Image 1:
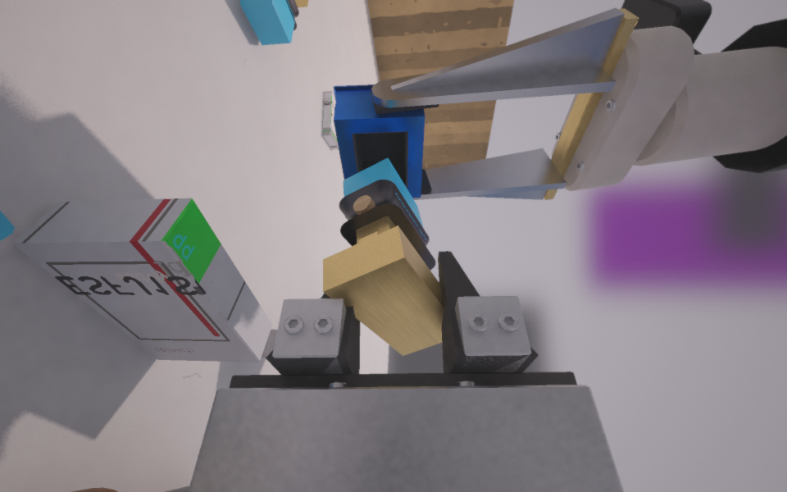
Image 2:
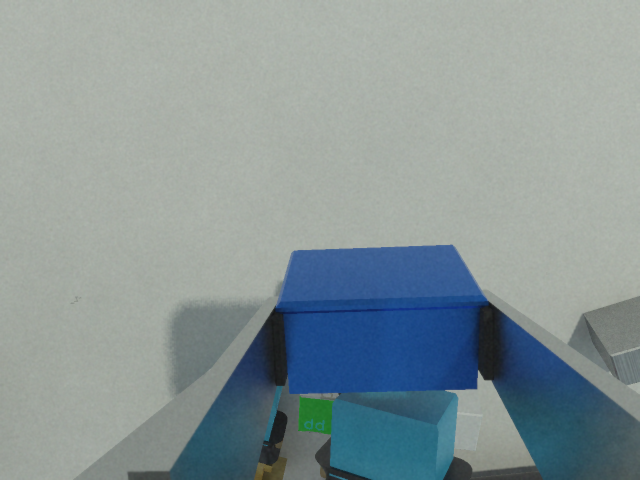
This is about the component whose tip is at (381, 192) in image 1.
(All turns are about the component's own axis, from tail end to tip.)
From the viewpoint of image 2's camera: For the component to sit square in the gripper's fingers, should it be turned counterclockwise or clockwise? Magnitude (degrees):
counterclockwise, 25°

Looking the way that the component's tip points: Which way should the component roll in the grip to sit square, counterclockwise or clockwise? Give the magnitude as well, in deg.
clockwise, 25°

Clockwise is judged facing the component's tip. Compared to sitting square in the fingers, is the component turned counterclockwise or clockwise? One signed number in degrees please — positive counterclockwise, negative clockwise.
-25
